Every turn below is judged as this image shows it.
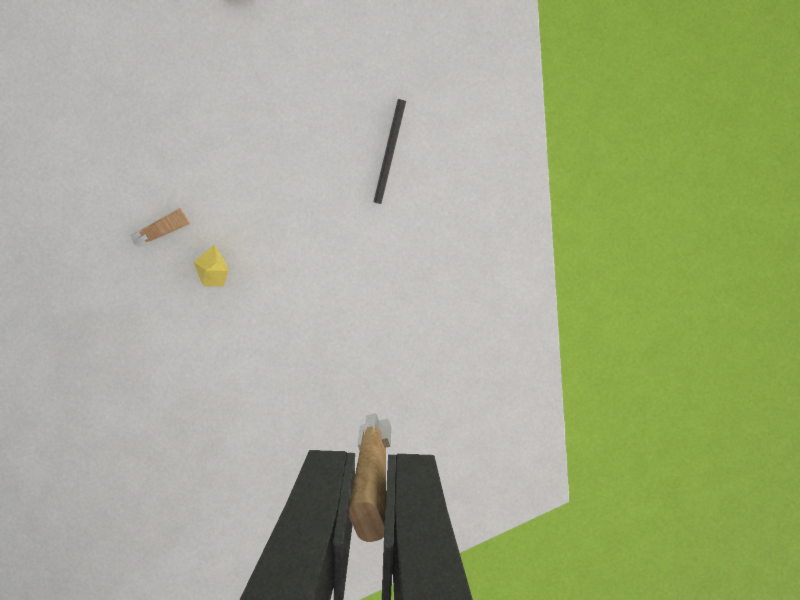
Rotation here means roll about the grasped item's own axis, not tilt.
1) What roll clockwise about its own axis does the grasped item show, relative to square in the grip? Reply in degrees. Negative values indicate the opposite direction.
-19
